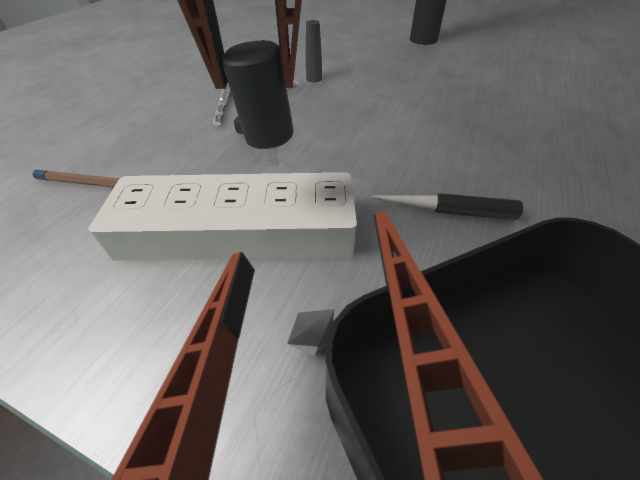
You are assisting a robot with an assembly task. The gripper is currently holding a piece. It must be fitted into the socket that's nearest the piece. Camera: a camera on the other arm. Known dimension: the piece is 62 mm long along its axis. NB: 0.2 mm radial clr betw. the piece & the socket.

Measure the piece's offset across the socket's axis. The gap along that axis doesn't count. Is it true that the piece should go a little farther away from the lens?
Yes

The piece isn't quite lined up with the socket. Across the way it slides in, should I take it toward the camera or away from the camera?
away

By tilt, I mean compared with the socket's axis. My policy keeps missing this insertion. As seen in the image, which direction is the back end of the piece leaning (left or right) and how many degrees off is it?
Left, 5.1 degrees

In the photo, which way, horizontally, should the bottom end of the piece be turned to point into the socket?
Left
